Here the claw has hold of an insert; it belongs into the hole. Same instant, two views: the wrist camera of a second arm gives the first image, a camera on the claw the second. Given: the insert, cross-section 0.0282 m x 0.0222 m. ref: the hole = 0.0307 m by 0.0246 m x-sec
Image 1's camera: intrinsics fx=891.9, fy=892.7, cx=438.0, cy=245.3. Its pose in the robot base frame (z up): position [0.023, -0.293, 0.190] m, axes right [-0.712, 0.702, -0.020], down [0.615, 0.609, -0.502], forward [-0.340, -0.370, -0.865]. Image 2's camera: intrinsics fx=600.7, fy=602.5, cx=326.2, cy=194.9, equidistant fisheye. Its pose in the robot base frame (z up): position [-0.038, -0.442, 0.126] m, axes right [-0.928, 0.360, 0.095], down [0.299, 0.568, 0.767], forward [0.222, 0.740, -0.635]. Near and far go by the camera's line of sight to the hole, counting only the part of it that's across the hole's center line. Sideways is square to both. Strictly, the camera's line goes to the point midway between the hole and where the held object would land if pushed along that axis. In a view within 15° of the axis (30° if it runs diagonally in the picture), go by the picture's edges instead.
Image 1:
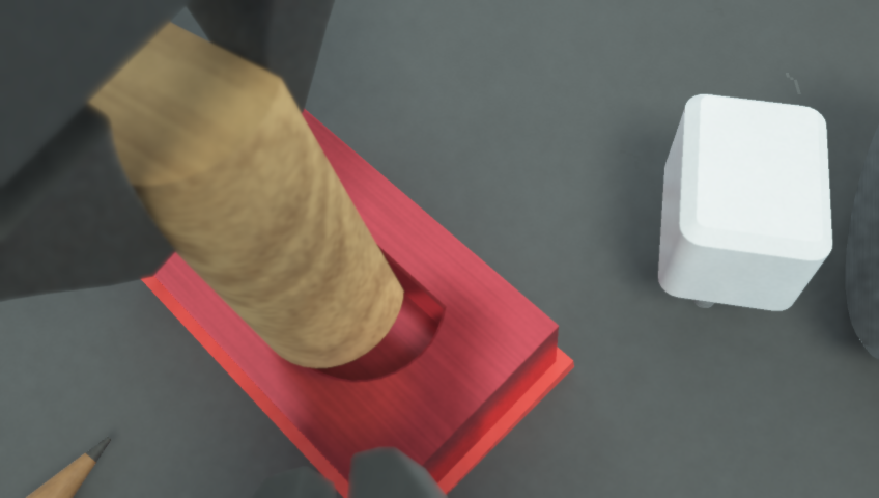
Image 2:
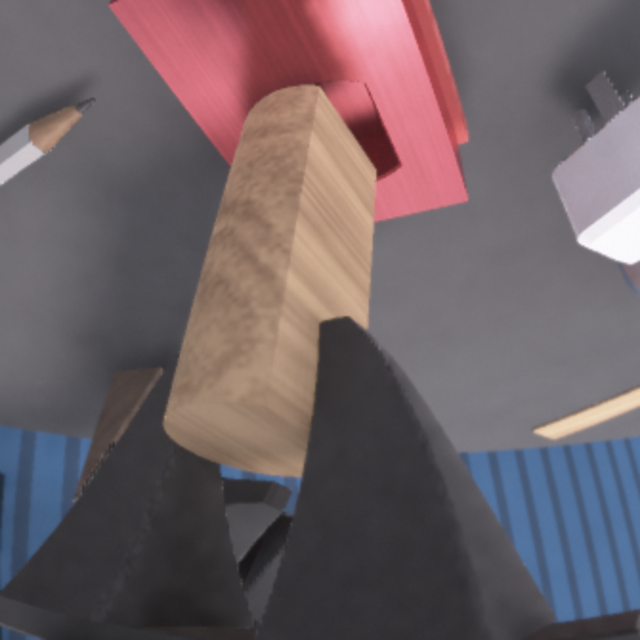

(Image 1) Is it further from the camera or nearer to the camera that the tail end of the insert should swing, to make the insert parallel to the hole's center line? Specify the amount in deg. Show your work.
If it were straight, the insert would be seen about 26° from end-on
It's seen about 32° from end-on
Its tail end leans 32 - 26 = 6° further from the camera, so its tip points nearer to the camera
Answer: 6° nearer
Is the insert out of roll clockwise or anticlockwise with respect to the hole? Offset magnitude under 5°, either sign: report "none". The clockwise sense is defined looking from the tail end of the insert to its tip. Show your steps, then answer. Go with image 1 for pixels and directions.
Across its tip, its midline runs from (291, 343) to (366, 250)
Matched to the hole, that would run from (285, 338) to (372, 254)
So it's rolled about 9° anticlockwise
Answer: Anticlockwise
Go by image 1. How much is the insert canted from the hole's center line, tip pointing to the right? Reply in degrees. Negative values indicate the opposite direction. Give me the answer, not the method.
5
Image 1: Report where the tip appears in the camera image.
(329, 295)
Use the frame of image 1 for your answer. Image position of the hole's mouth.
(361, 299)
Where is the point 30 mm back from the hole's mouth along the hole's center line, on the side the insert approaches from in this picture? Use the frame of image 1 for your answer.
(329, 226)
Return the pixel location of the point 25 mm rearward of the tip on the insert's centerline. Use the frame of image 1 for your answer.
(279, 229)
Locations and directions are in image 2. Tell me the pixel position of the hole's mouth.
(339, 139)
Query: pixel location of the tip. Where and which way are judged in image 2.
(313, 143)
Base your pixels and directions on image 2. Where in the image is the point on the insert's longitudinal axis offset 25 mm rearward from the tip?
(297, 243)
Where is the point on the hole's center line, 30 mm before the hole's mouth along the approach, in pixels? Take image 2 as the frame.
(341, 268)
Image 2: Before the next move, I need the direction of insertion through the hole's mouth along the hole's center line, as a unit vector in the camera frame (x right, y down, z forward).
[0.00, -0.79, 0.61]
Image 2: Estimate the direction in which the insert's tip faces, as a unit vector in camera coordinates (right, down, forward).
[0.09, -0.72, 0.68]
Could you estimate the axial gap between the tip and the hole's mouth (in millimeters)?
3.0
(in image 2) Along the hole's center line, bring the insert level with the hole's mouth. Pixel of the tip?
(313, 132)
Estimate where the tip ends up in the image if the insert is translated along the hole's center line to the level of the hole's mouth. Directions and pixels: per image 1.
(332, 302)
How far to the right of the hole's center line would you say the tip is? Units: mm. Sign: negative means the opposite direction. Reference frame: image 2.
-5.1
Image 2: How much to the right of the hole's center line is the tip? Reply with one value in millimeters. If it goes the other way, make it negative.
-5.1
